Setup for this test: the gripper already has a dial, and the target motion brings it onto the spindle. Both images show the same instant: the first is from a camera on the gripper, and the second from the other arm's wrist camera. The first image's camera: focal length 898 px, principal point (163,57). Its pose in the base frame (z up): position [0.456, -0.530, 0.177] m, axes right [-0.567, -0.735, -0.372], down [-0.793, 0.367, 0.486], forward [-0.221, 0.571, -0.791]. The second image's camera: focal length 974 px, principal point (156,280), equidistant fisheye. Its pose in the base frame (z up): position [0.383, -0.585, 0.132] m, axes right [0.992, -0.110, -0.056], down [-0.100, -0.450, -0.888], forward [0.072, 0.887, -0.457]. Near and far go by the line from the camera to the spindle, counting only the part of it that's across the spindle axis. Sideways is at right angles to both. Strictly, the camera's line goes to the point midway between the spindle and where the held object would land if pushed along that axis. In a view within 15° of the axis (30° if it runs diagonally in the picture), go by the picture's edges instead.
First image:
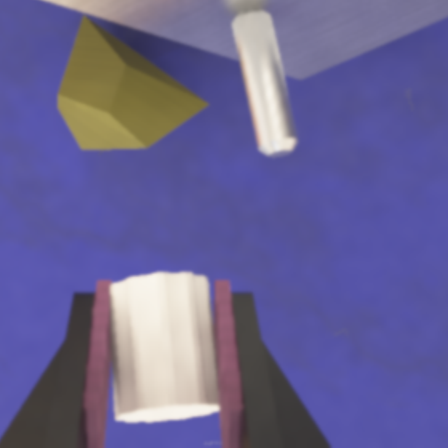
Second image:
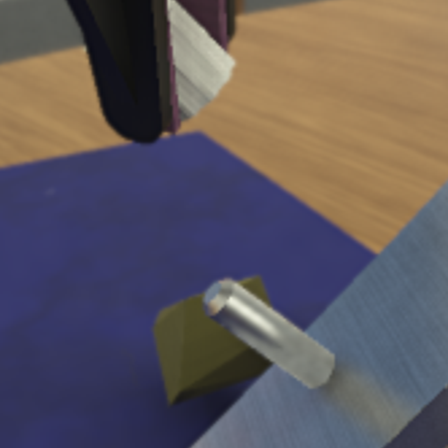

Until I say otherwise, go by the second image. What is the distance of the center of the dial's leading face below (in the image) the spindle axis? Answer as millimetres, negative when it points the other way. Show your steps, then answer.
Leading end at (197,92), spindle at (212,292)
Gap along the axis ≈ 18.7 mm
Pushed straight on, it lands at (286,163)
Its miss has a component of 147.3 px toward the top of the picture
Scale that way ≈ 6.45 px/mm
Offset = 147.3 / 6.45 = 22.8 mm
=> -22.8

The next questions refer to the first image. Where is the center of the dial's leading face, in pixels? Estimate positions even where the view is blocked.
(158,286)

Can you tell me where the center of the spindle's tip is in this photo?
(280,153)

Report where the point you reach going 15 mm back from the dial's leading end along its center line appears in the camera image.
(168,396)

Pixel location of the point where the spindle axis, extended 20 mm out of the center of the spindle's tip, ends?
(307,278)

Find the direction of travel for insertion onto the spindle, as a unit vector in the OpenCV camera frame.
[-0.16, -0.91, 0.38]

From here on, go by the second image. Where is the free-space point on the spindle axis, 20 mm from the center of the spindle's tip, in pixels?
(109,218)

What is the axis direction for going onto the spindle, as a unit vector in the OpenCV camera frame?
[0.76, 0.54, 0.37]

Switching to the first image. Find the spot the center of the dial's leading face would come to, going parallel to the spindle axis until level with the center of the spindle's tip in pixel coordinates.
(138,162)
